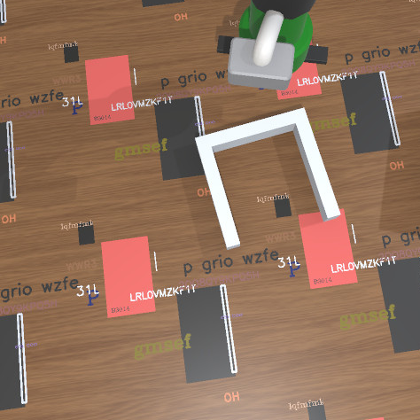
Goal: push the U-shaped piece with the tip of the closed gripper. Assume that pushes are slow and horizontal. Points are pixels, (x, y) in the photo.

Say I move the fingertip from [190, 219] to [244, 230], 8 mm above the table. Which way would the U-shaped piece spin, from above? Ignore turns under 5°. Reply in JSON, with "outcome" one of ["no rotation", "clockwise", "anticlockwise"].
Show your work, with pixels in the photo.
In the photo, it goes mostly right.
The center of mass is at [261, 165].
The push's line passes below the center of mass.
Pushing right, below the center of mass, turns it counterclockwise.
Answer: {"outcome": "anticlockwise"}
